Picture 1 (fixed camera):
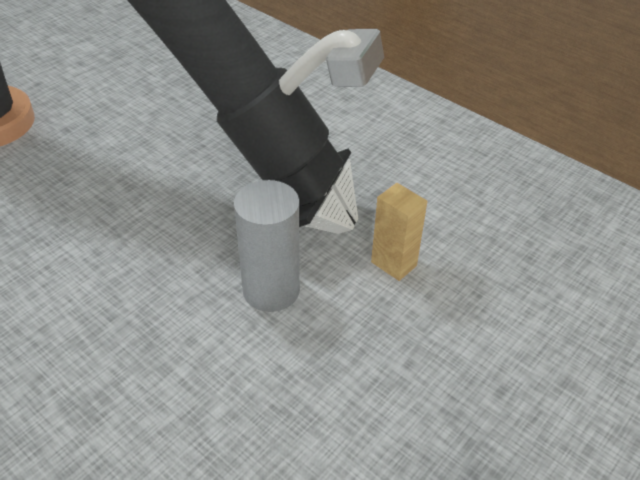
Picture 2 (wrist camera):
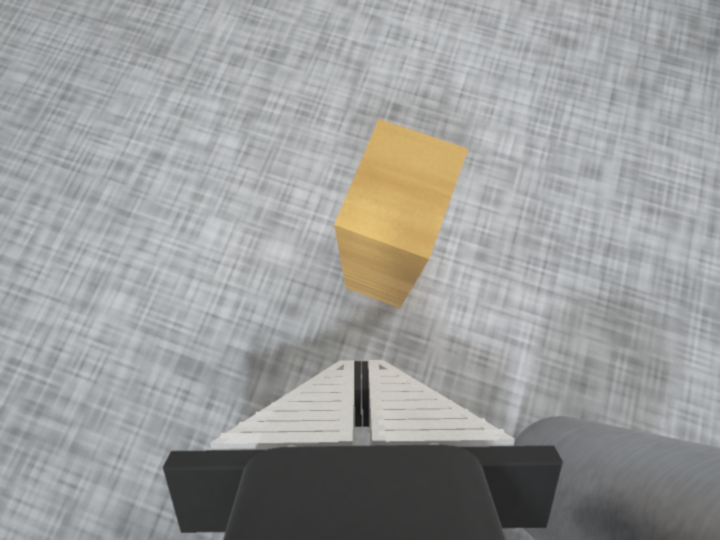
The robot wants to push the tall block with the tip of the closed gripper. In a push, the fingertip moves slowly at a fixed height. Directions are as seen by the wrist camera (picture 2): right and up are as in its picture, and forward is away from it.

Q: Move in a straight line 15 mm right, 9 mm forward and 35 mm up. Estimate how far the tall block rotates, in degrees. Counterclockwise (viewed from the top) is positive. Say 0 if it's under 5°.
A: 25

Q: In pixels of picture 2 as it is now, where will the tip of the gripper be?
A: (399, 281)

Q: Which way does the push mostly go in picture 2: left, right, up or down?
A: up

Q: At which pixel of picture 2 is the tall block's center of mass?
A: (391, 235)
